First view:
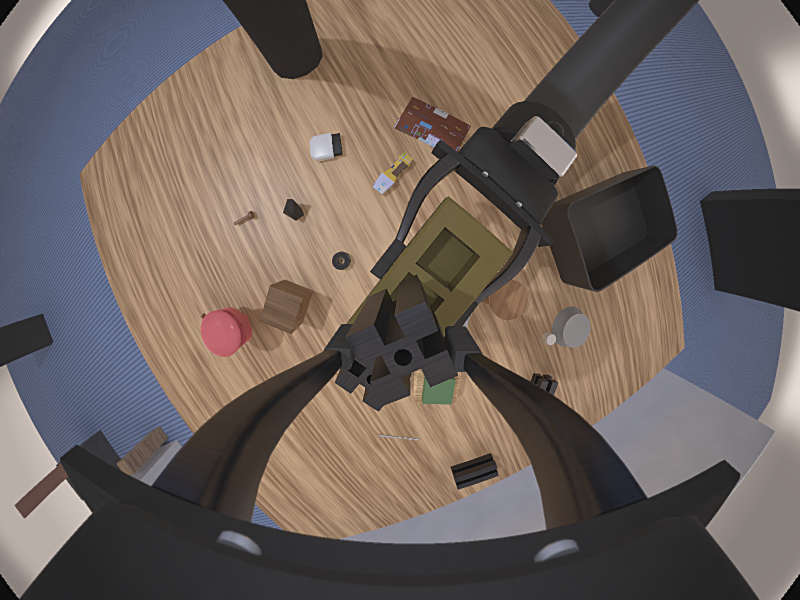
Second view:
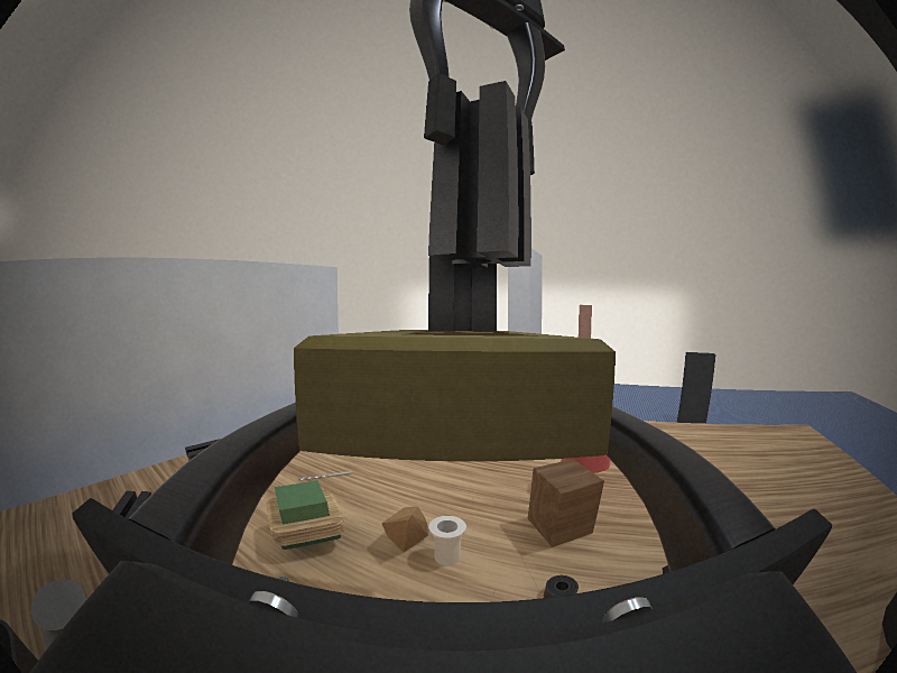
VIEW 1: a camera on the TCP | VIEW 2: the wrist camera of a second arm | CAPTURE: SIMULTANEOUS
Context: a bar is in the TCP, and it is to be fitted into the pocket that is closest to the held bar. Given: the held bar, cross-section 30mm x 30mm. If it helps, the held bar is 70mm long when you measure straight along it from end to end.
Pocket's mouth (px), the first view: (412, 303)
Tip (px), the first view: (404, 309)
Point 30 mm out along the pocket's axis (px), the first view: (414, 317)
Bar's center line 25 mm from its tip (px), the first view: (403, 321)
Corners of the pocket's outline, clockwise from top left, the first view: (408, 271), (444, 299), (416, 334), (380, 307)
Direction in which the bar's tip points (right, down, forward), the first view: [0.02, -0.21, 0.98]
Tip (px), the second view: (482, 260)
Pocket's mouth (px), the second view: (463, 331)
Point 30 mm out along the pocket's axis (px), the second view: (464, 252)
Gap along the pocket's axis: 2.70 cm
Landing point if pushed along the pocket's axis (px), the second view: (482, 332)
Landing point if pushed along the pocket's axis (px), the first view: (403, 298)
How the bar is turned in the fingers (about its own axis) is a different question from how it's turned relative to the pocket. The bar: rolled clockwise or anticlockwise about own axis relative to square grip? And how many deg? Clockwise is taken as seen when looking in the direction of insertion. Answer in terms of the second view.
26 degrees anticlockwise
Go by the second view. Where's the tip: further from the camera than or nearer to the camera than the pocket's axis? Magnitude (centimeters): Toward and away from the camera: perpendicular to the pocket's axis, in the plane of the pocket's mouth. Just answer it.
0.10 cm further
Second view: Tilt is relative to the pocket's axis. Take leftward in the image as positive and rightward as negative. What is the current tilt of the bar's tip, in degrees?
2°
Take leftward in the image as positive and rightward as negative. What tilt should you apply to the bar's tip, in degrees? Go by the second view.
-2°
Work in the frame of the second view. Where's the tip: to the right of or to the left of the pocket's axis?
Right
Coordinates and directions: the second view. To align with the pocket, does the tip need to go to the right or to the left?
Left
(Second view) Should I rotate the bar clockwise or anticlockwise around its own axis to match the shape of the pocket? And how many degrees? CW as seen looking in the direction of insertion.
27 degrees anticlockwise
